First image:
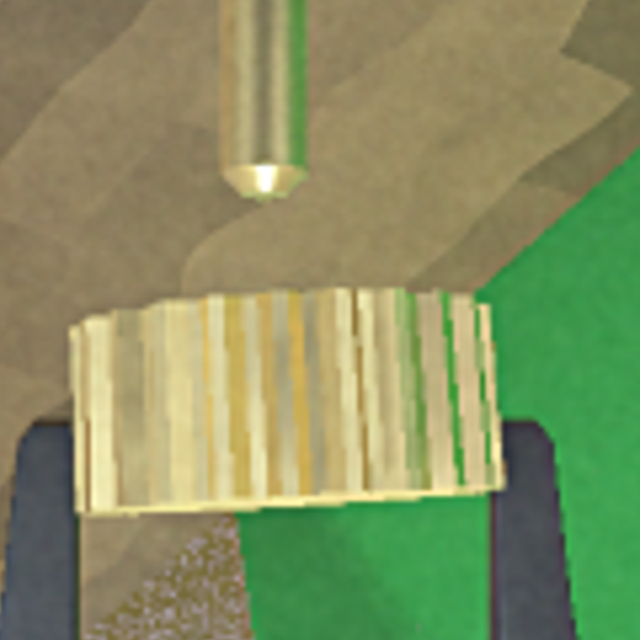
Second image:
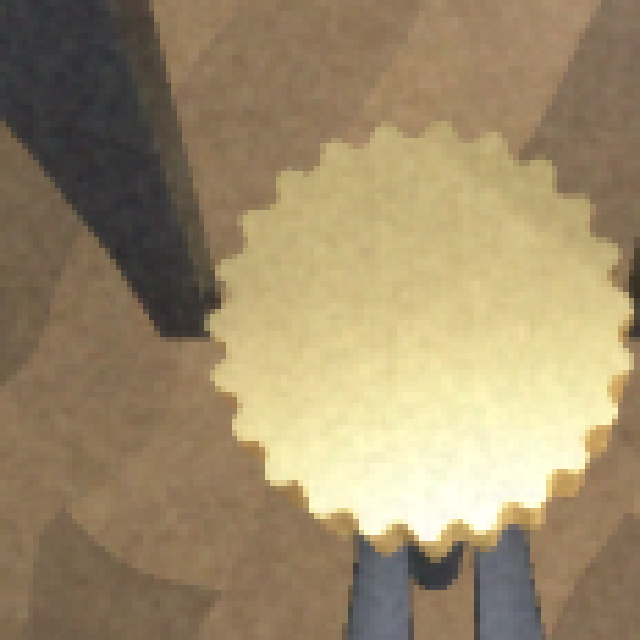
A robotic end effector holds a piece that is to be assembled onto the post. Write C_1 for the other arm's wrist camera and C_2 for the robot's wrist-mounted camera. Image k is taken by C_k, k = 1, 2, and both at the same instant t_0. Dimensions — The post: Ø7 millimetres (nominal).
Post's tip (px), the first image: (264, 194)
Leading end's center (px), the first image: (279, 322)
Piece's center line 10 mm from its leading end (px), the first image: (286, 443)
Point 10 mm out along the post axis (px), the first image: (265, 316)
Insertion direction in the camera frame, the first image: [0.00, -0.97, 0.24]
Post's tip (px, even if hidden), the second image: (443, 451)
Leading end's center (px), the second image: (429, 367)
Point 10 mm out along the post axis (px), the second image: (444, 433)
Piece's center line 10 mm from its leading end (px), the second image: (423, 341)
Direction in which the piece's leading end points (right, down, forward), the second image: [0.02, 0.09, 1.00]
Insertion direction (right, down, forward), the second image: [-0.03, 0.09, 1.00]
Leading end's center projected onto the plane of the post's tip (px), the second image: (429, 388)
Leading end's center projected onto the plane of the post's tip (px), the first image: (279, 209)
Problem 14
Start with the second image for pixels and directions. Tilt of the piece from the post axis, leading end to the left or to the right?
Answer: Right
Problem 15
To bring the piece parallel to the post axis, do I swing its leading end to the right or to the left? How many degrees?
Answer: Left, 3°
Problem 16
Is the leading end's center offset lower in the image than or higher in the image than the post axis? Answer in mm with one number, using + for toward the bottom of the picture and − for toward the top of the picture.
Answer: -6.1
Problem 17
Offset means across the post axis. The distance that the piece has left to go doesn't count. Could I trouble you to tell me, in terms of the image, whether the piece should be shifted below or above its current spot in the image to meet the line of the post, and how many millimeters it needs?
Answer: Below, 6.1 mm
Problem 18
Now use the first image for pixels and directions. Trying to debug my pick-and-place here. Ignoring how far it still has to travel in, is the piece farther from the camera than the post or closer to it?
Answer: Farther
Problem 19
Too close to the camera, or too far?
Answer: Too far.
